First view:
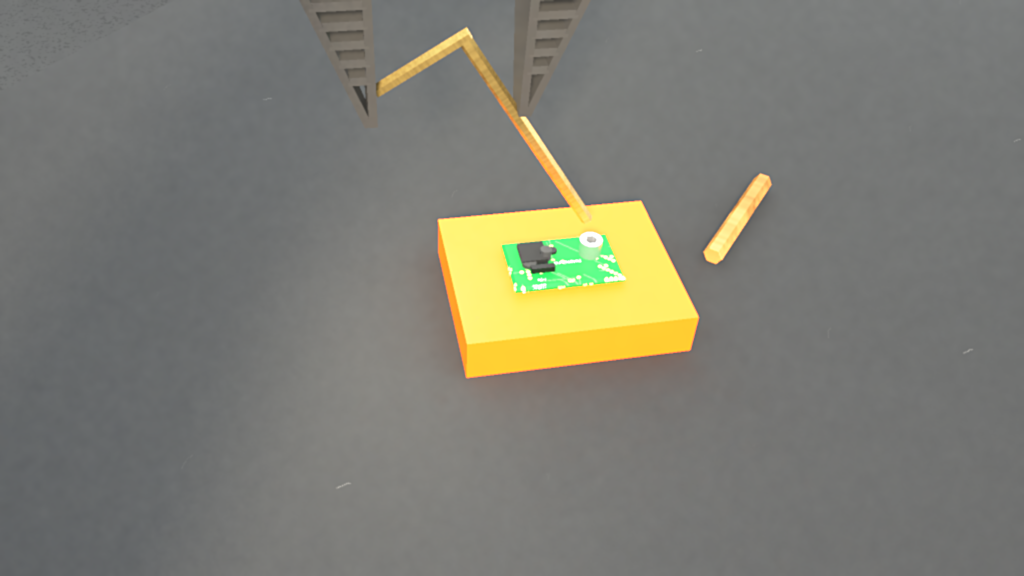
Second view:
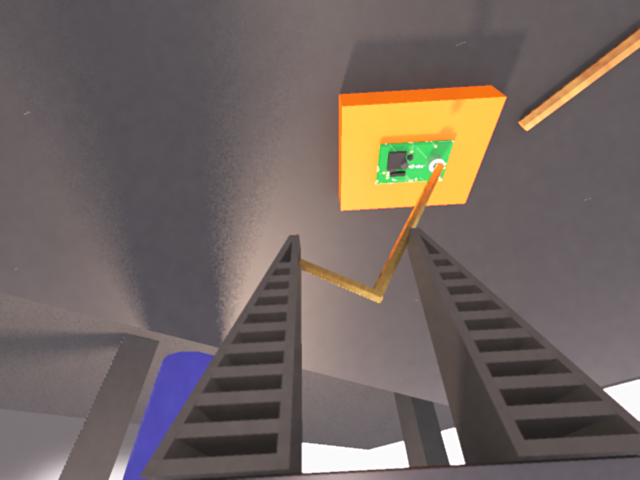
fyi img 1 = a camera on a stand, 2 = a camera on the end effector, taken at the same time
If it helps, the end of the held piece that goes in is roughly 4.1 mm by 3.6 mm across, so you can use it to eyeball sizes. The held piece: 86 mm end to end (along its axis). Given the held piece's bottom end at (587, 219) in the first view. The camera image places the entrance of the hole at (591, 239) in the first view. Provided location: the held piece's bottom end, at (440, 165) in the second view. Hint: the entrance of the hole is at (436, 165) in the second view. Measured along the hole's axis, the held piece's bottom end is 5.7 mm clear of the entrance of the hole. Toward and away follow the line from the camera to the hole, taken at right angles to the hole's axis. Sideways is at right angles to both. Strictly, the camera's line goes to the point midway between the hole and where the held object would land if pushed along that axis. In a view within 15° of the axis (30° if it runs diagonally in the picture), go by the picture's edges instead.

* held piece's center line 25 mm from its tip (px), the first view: (555, 172)
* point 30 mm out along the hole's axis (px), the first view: (601, 167)
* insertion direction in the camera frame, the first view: [-0.04, 0.73, 0.68]
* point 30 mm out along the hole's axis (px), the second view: (458, 202)
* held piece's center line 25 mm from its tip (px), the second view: (426, 194)
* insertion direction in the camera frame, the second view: [-0.04, -0.71, 0.70]
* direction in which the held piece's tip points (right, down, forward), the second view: [0.49, -0.66, 0.58]
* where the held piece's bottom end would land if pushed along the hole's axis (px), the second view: (436, 159)
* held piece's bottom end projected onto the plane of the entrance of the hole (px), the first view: (585, 232)
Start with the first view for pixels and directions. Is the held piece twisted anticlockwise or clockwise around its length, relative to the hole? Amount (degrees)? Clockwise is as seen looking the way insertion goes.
Unclear from this view: somewhere between 21° clockwise and 8° anticlockwise. I'd look again from closer, or from another side.
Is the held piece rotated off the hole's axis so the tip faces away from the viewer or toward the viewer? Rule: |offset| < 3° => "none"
away
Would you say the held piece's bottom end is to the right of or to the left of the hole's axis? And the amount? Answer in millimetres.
left, 2 mm
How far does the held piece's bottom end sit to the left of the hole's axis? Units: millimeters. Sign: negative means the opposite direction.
2
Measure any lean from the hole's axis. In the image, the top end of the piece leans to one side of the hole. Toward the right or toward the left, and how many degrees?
Toward the left, 29°
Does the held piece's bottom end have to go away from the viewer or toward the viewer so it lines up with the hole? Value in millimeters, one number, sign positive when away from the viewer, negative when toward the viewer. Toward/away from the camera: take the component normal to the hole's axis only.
-3
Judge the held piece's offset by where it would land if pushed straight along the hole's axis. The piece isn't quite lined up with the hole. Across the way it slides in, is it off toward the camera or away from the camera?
away
